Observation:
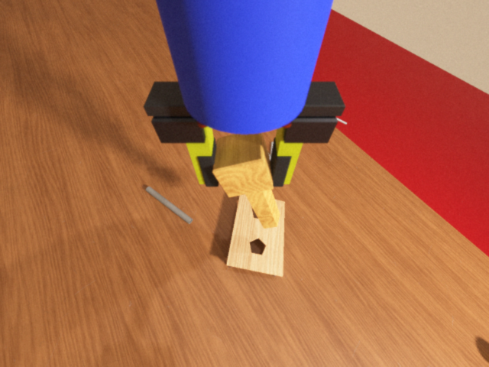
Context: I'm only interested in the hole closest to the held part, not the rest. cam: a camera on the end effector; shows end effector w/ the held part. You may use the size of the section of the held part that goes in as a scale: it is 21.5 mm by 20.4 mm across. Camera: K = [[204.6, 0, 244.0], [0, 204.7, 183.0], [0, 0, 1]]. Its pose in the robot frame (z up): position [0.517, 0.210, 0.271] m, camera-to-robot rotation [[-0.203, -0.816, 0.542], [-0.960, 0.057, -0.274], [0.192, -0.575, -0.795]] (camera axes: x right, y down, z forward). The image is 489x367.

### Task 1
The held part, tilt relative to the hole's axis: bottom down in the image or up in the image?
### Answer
down

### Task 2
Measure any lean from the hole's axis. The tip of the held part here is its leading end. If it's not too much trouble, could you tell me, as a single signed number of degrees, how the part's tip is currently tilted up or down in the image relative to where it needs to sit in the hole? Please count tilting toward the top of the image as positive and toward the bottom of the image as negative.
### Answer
-3°

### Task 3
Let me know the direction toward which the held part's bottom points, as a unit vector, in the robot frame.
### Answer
[-0.15, -0.46, -0.88]

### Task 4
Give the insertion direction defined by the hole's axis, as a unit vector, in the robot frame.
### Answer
[0.00, 0.00, -1.00]
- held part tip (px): x=269, y=219
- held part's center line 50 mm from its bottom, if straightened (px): x=288, y=191

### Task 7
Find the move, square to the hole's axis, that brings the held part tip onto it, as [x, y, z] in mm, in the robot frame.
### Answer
[-2.3, -6.4, 0.0]
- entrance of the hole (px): x=257, y=246

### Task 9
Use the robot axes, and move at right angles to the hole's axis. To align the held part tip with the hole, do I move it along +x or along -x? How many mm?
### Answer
-x, 2.3 mm

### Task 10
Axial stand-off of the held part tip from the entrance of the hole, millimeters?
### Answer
Unclear from this far: roughly 56 to 85 mm. A closer look would help.
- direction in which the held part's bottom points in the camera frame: [0.30, 0.60, 0.74]
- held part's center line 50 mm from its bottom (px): x=256, y=189

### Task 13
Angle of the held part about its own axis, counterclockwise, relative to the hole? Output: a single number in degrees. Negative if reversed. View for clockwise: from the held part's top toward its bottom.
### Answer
9

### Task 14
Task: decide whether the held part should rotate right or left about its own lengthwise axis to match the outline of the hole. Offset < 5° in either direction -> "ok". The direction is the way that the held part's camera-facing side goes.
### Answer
left

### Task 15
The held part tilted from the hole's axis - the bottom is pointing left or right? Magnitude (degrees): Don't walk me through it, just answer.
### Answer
right, 29°

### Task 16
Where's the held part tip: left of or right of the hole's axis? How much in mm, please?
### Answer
left, 6.7 mm

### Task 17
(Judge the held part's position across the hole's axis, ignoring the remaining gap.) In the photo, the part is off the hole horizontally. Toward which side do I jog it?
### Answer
The right side

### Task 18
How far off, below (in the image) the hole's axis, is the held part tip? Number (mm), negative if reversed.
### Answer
-0.9
